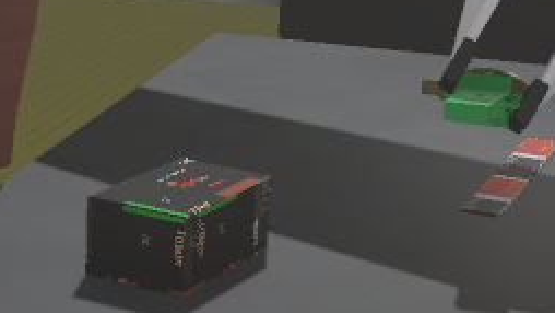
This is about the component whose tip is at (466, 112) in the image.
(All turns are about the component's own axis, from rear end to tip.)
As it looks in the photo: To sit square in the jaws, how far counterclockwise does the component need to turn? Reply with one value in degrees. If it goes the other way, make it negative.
-25
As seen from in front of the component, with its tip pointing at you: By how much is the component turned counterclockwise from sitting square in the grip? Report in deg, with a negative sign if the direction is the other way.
25
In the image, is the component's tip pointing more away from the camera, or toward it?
toward
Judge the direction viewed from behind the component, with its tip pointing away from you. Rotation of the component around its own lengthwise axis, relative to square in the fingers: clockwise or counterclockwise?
clockwise
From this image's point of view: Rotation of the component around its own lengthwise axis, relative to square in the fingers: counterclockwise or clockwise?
counterclockwise
